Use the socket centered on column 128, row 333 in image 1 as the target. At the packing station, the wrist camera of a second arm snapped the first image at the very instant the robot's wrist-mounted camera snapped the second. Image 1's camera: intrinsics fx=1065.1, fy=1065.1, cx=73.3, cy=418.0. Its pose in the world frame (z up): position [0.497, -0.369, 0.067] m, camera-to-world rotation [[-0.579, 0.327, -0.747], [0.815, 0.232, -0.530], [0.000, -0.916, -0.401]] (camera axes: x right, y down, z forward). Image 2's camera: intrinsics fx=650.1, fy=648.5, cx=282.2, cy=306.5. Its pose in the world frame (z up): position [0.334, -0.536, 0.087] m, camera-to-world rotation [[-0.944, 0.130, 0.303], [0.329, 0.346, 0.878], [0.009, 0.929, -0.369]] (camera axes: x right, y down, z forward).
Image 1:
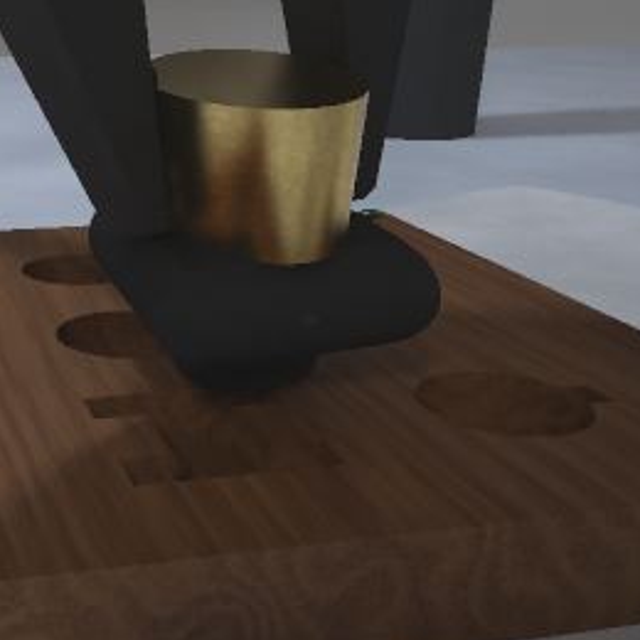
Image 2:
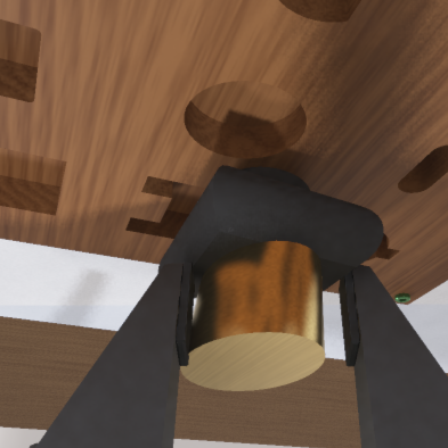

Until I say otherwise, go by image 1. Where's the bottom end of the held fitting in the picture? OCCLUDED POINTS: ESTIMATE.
[244, 363]
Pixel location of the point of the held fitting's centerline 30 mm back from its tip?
[245, 138]
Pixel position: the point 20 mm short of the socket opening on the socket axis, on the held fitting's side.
[131, 198]
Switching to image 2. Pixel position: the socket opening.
[245, 123]
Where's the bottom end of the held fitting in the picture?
[266, 191]
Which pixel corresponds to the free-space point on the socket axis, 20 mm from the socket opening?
[244, 222]
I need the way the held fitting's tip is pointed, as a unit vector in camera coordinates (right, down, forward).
[0.08, -0.93, 0.36]
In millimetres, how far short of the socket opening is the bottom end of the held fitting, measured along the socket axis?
1.0 mm
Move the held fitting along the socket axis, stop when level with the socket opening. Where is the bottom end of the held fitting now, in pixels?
[266, 187]
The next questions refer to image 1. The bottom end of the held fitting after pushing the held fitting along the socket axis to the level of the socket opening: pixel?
[244, 370]
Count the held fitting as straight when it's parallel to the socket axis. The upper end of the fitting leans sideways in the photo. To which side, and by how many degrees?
Left, 4°
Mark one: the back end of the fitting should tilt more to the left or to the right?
right
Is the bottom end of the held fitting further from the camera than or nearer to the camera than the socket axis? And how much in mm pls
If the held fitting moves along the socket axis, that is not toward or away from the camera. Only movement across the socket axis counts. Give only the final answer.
Nearer, 13.5 mm
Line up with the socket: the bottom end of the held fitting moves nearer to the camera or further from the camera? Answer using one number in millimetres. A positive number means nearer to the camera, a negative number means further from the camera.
-13.5
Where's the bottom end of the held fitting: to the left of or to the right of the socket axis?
Right
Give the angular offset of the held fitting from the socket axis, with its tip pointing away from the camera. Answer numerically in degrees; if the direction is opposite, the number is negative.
4
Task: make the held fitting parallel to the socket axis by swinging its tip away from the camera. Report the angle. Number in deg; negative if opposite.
-4
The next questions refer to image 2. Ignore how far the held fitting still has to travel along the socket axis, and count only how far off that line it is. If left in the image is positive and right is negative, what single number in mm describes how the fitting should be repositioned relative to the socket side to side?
+4.2 mm
